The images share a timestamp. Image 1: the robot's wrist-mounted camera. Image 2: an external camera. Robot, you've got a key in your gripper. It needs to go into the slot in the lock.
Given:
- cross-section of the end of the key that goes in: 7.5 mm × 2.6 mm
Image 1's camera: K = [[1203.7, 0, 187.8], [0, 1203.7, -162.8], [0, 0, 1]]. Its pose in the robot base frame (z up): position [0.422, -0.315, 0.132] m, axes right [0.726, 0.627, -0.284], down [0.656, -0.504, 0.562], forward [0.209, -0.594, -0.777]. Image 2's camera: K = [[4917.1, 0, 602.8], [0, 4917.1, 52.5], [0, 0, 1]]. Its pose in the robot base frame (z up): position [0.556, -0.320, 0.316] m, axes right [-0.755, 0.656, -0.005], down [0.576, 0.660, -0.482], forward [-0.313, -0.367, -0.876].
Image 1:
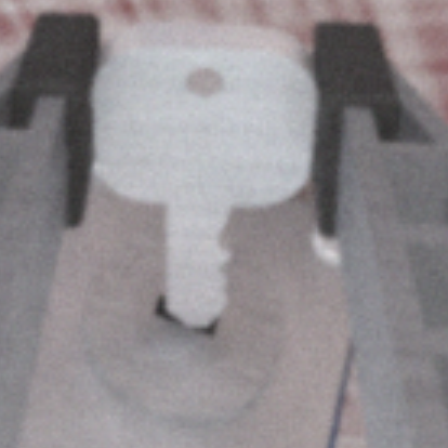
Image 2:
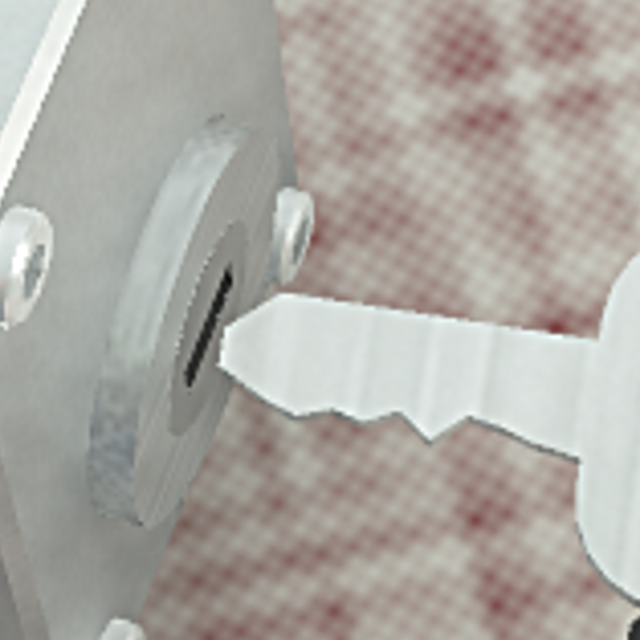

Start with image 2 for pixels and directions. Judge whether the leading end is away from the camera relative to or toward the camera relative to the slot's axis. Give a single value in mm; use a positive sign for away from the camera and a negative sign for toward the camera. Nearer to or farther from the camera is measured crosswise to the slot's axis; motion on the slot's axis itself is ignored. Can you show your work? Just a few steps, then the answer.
Image 2: leading end at [223, 350], slot at [207, 328]
Image 1: leading end at [197, 316], slot at [186, 315]
Let g be the gap along the axis, d the offset away from image 2's camera, and s the offset downward in image 2
s ≈ 1.0 mm
In image 2 it looks 1.2 mm out along the axis: 0.98 g + 0.21 d = 1.2
In image 1 it looks 0.3 mm out along the axis: 0.51 g + 0.8 d + 0.32 s = 0.3
Solving: g = 1.4 mm, d = -0.9 mm
Answer: -0.9
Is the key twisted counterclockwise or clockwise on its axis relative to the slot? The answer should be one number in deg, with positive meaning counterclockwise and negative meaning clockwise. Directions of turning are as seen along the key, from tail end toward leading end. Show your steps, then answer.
Across its leading end, its midline runs from [220, 368] to [226, 331]
Matched to the slot, that would run from [219, 367] to [226, 333]
So it's rolled about 14° counterclockwise
Answer: 14
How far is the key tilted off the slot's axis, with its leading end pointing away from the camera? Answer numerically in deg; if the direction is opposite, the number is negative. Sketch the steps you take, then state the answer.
If it were straight, the key would be seen about 78° from end-on
It's seen about 85° from end-on
Its tail end leans 85 - 78 = 7° away from the camera, so its leading end points toward the camera
Answer: -7
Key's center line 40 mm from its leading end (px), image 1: [205, 73]
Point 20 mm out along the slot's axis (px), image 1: [215, 221]
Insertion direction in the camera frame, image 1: [-0.16, 0.77, 0.62]
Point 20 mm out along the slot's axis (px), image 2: [524, 420]
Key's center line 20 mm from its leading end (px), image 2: [554, 400]
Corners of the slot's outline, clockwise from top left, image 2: [228, 261], [231, 283], [187, 394], [183, 373]
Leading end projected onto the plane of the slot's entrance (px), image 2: [199, 343]
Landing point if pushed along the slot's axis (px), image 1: [195, 323]
